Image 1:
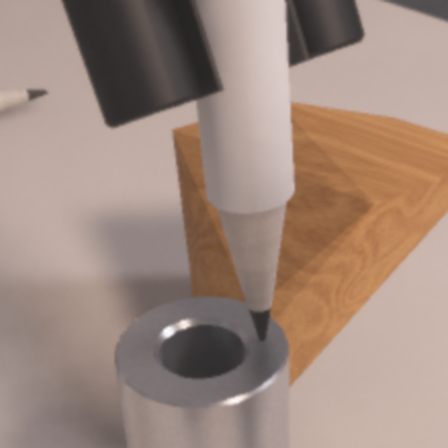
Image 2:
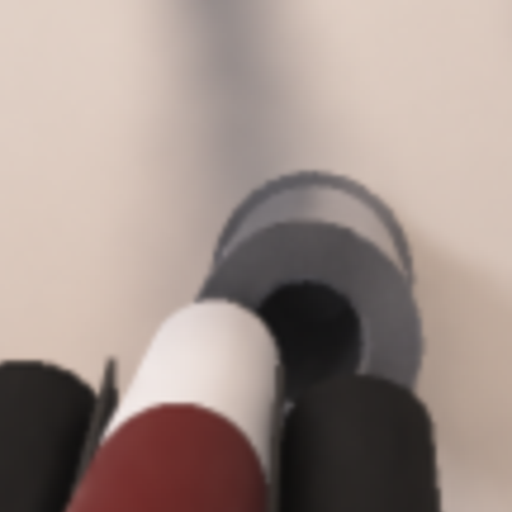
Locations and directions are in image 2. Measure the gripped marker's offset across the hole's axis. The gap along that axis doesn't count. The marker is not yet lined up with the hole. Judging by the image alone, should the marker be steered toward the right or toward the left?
Toward the right

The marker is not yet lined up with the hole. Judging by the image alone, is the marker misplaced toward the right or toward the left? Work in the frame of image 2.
Toward the left

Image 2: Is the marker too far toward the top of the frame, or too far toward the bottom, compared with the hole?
Too far toward the top

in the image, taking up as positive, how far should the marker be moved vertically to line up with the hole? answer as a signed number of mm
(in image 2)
-4.0 mm

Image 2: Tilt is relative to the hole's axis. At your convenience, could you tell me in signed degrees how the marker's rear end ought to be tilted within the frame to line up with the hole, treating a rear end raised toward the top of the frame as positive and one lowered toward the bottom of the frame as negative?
+2.7°
